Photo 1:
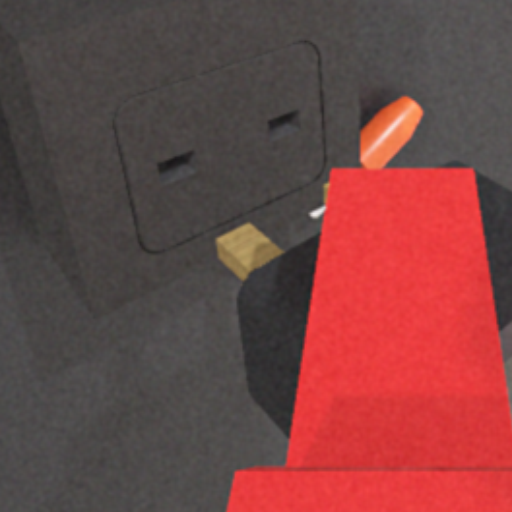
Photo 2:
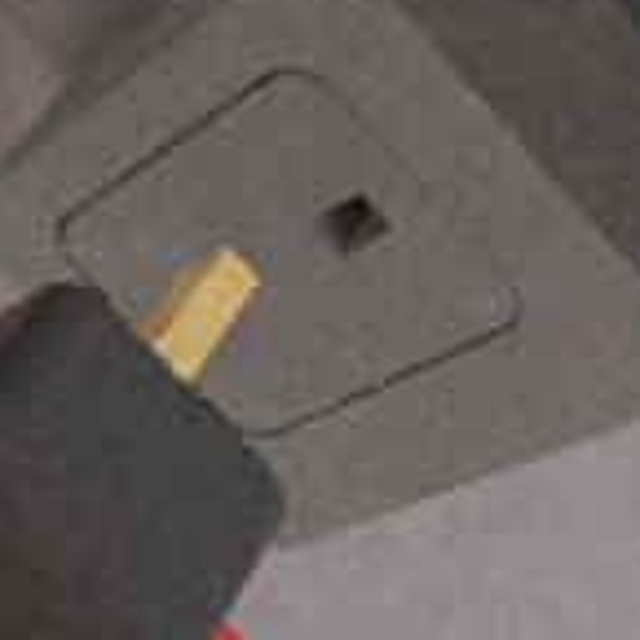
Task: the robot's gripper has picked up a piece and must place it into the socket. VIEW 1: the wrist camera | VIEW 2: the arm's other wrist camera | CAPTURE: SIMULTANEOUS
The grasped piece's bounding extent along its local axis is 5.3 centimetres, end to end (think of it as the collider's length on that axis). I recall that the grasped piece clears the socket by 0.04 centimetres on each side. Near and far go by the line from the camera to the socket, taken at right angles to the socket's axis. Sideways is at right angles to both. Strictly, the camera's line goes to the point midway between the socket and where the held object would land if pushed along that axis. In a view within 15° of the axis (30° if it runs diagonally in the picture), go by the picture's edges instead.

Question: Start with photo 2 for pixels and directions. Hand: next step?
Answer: Move the piece 7.3 mm right and 1.2 mm away from the camera. Then push it straight in.
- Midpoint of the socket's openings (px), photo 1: (234, 145)
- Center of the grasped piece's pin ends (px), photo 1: (286, 210)
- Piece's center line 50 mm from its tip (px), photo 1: (506, 385)
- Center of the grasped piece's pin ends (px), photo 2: (148, 315)
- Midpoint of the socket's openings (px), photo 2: (271, 270)
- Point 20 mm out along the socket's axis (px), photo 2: (186, 406)
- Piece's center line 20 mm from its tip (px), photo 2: (38, 462)
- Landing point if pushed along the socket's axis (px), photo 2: (212, 222)
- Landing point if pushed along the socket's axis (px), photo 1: (244, 175)
